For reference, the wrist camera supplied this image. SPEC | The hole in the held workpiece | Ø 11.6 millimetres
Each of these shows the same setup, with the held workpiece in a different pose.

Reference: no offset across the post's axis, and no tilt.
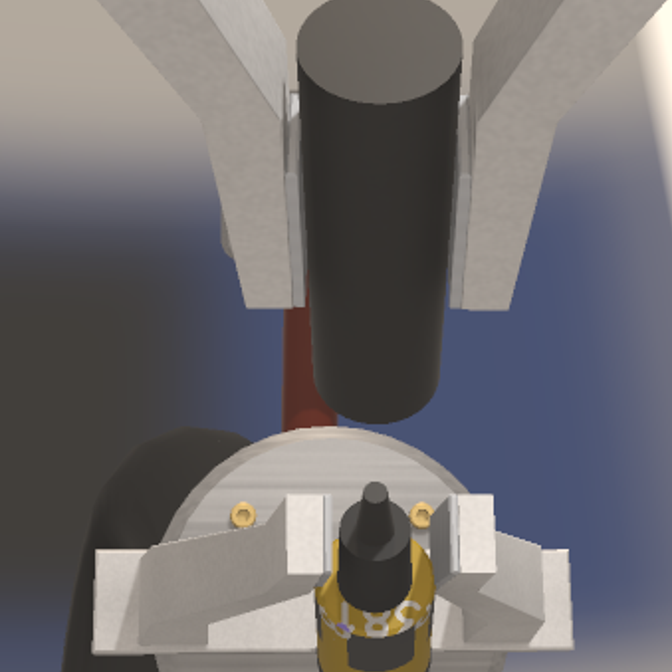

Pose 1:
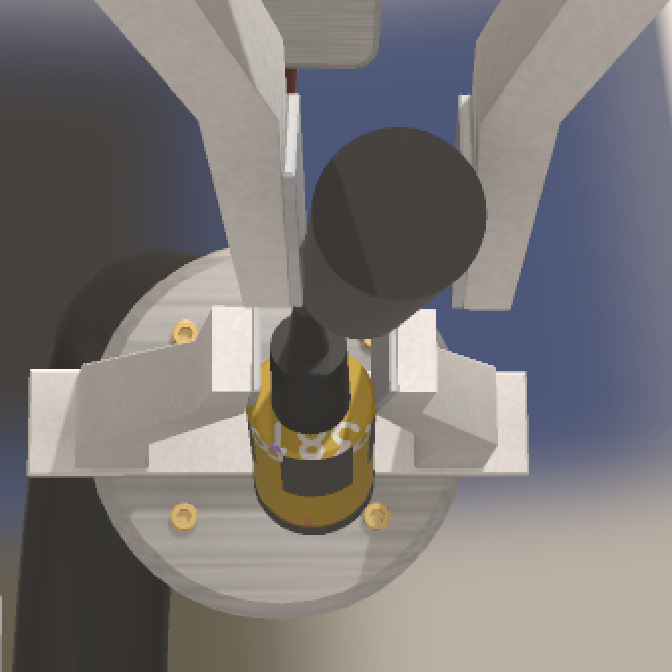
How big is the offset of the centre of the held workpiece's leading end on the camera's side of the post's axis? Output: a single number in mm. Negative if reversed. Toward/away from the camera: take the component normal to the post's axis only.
-0.5

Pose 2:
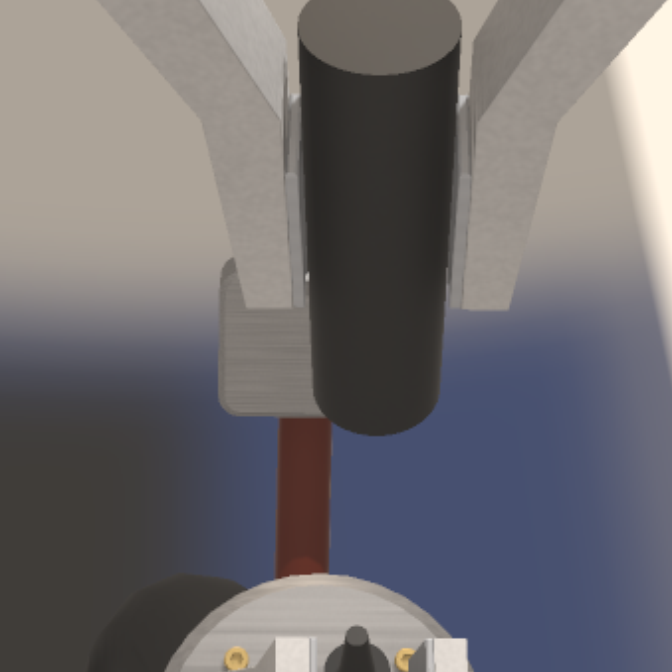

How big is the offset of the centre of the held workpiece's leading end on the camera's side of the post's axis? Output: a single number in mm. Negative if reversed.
-0.8

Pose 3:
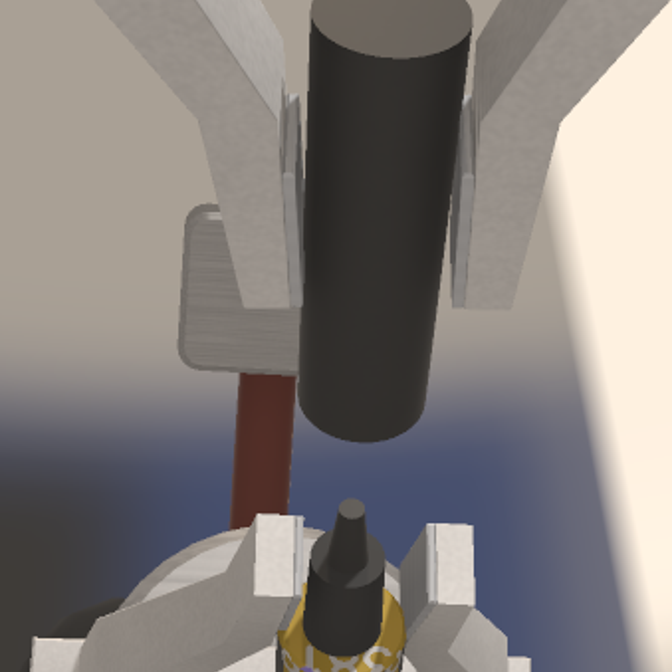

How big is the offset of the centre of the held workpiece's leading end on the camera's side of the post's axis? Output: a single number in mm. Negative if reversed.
0.3

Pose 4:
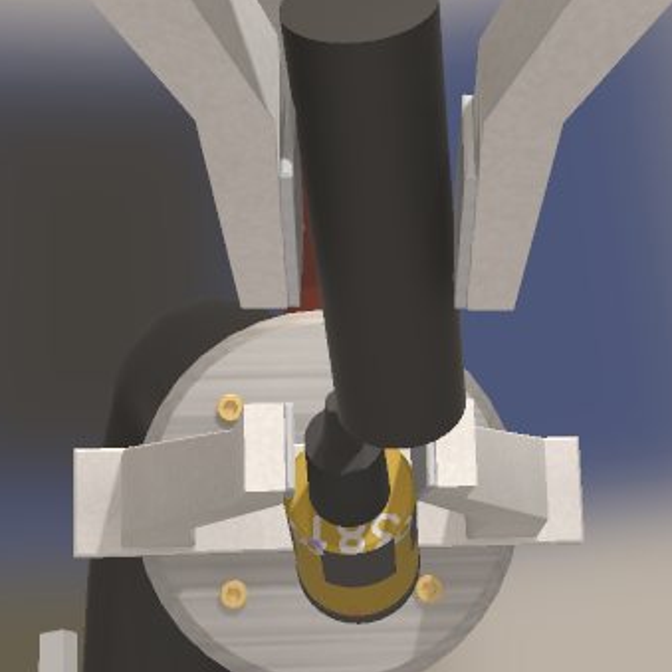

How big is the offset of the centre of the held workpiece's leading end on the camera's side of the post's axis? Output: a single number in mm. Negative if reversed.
3.6

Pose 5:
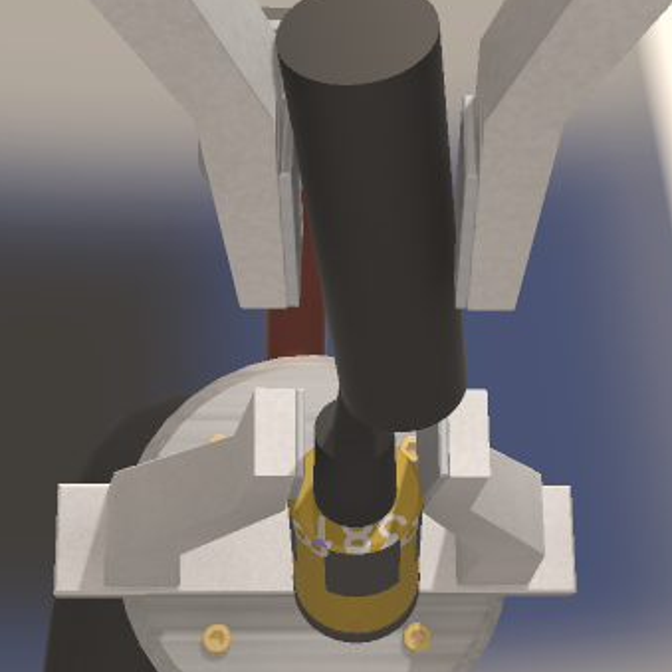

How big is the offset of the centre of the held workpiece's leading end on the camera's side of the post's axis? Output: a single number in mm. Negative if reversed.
0.7

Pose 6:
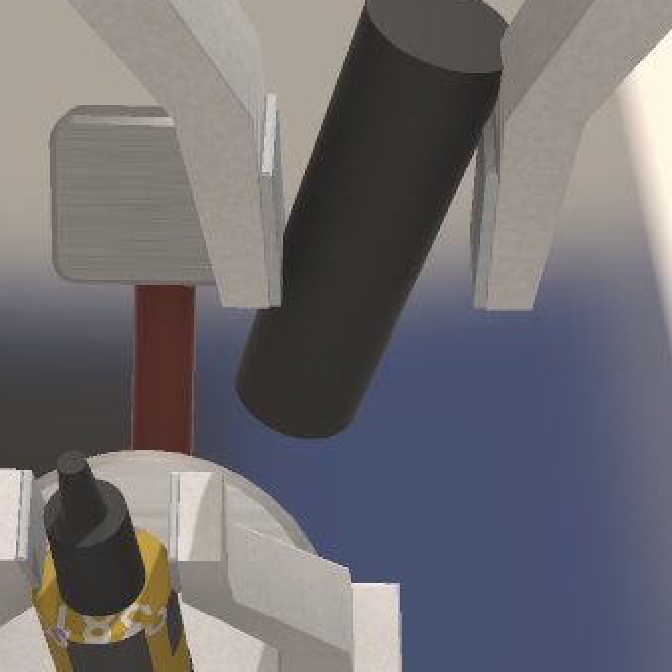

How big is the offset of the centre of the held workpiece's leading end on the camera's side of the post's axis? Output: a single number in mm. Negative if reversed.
-2.3

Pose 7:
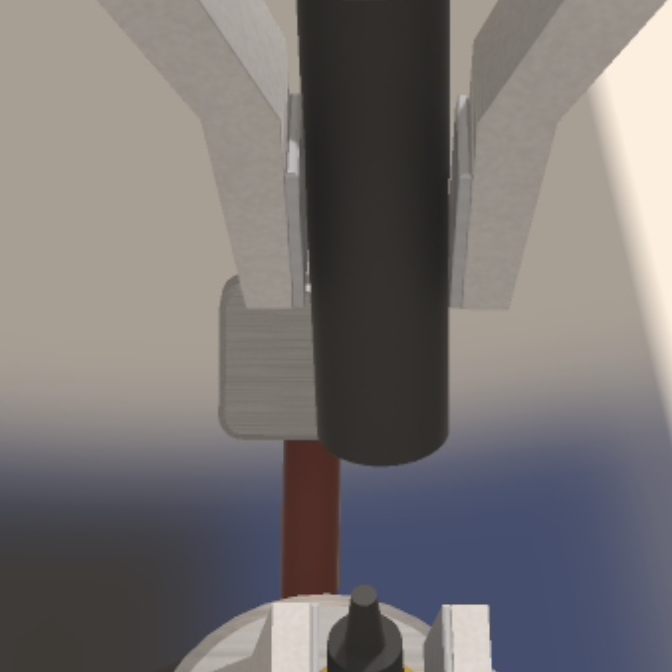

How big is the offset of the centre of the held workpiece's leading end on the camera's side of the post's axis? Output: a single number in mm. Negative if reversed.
0.4
